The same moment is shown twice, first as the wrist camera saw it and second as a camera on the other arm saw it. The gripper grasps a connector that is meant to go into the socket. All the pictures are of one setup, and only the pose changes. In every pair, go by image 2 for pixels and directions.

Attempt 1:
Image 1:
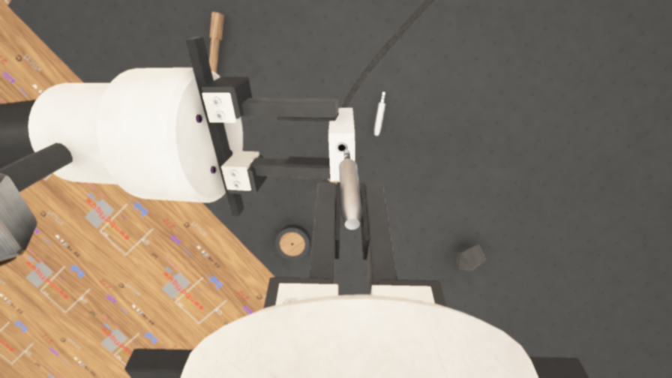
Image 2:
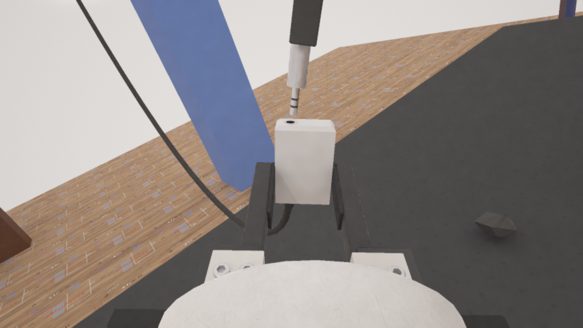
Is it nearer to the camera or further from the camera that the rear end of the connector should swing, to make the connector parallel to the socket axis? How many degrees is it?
nearer, 1°

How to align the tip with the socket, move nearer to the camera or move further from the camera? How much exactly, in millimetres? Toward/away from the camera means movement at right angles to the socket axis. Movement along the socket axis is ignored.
nearer, 2.5 mm

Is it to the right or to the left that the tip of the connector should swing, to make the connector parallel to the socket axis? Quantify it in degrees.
right, 5°
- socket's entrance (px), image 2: [290, 122]
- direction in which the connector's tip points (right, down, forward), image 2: [-0.10, 0.89, 0.44]

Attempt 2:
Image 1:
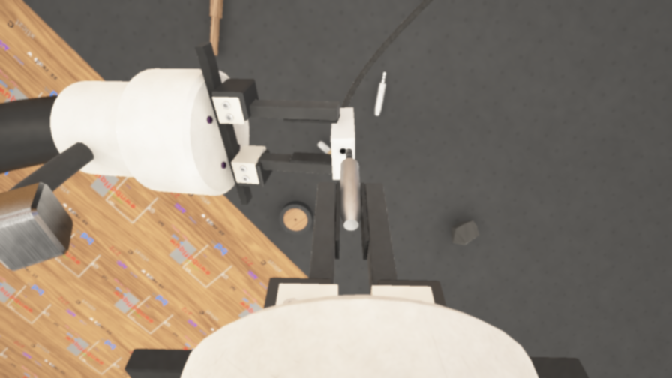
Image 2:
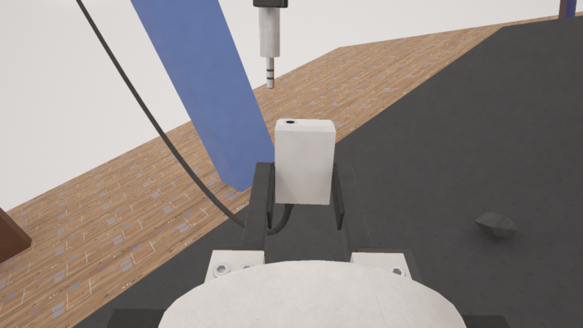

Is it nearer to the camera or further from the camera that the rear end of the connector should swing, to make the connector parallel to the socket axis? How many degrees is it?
0°

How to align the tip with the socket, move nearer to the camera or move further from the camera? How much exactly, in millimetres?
nearer, 3.9 mm

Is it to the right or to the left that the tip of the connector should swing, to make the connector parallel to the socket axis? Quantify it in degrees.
0°
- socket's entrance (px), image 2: [290, 122]
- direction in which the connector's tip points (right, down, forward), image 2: [-0.02, 0.88, 0.47]

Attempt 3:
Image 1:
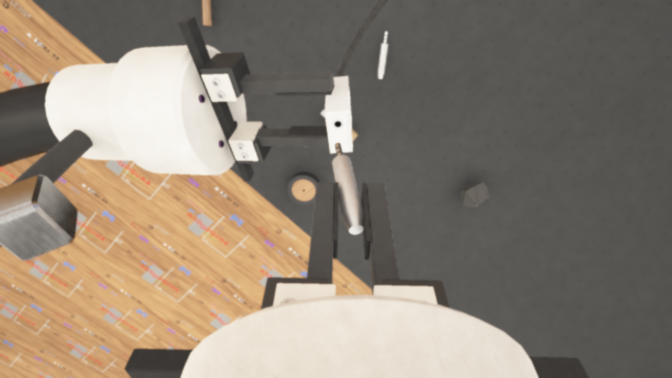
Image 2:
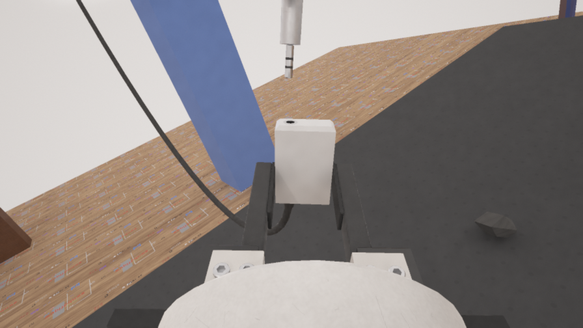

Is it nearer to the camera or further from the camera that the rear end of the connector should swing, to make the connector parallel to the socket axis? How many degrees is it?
nearer, 8°

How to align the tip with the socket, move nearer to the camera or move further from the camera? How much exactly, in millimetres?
nearer, 0.1 mm

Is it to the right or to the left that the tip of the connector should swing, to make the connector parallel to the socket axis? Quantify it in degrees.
right, 2°
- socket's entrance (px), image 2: [290, 122]
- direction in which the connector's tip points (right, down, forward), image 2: [-0.06, 0.94, 0.34]

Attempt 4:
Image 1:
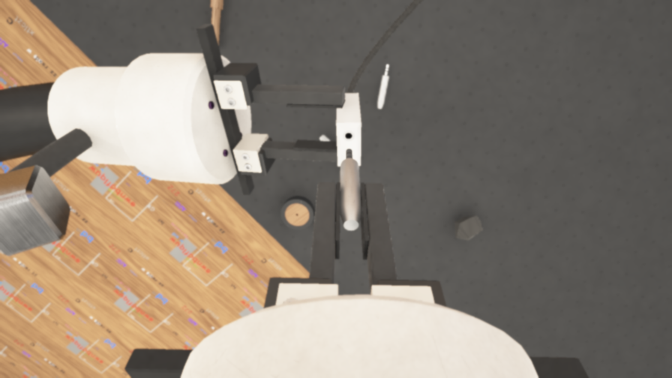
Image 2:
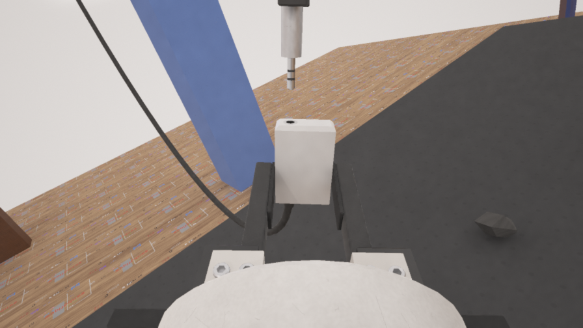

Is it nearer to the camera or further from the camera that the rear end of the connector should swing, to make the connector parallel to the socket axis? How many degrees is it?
0°

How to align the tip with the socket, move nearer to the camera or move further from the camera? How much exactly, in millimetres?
0.0 mm

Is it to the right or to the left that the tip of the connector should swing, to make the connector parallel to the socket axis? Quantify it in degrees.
0°
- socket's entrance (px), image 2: [290, 122]
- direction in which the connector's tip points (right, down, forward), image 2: [-0.02, 0.88, 0.47]

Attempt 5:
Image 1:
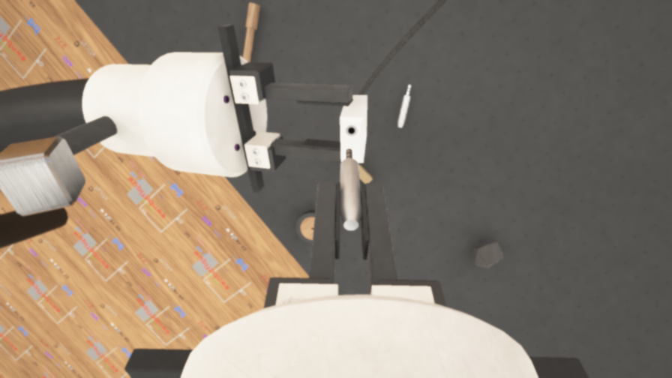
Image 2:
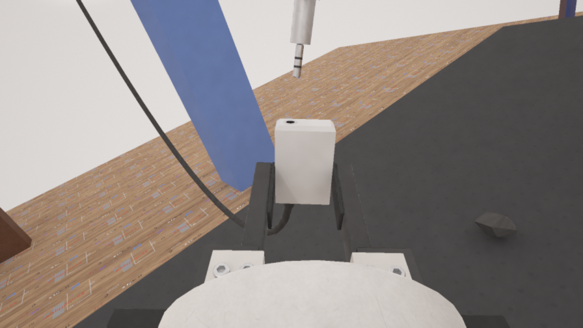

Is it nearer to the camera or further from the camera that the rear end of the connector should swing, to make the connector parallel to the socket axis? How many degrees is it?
nearer, 6°

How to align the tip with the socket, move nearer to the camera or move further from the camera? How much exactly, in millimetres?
nearer, 0.4 mm

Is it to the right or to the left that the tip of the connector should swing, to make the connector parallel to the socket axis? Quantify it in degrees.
right, 5°
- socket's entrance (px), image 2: [290, 122]
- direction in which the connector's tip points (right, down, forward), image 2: [-0.11, 0.92, 0.38]
